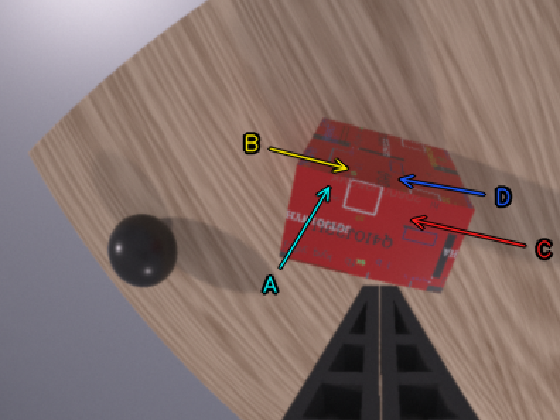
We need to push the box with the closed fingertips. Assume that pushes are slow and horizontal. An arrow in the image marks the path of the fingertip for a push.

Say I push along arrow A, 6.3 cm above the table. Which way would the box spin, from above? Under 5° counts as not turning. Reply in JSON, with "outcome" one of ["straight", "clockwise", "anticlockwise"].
{"outcome": "clockwise"}
